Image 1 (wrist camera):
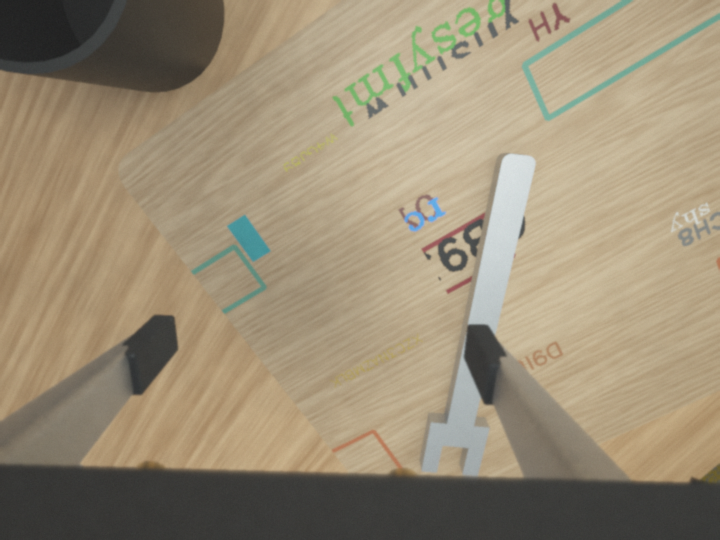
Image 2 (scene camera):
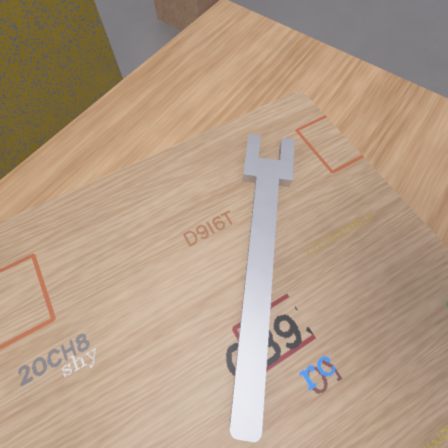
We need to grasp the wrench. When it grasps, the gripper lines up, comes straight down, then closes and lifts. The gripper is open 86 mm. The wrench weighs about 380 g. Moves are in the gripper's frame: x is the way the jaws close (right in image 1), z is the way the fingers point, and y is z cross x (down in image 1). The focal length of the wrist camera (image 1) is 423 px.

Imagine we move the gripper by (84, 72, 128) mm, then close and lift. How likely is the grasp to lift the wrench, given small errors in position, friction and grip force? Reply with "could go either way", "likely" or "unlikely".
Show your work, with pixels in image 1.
Open fingertips: (402, 343) and (536, 347)
Their height above the table: 4 mm
Way in: clear.
The fingers overlap it by 6 mm from their tips.
Width at the pads: 18 mm
Once gripped, the pads press on it head-on.
Weight: about 380 g
Center of mass: (474, 346), 0 mm horizontally from the middle of where it's gripped
The pads can hold that.
Answer: likely

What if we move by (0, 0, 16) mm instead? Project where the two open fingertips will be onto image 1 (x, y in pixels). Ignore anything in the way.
(196, 310) and (454, 318)

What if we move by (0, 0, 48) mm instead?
(225, 277) and (437, 283)

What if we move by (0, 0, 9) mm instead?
(189, 319) and (458, 327)

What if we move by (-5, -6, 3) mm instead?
(160, 311) and (447, 319)

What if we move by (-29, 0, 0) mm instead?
(79, 329) and (367, 338)

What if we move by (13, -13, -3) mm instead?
(213, 296) and (517, 305)

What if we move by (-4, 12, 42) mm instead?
(213, 311) and (427, 317)

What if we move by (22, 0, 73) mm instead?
(290, 260) and (476, 265)
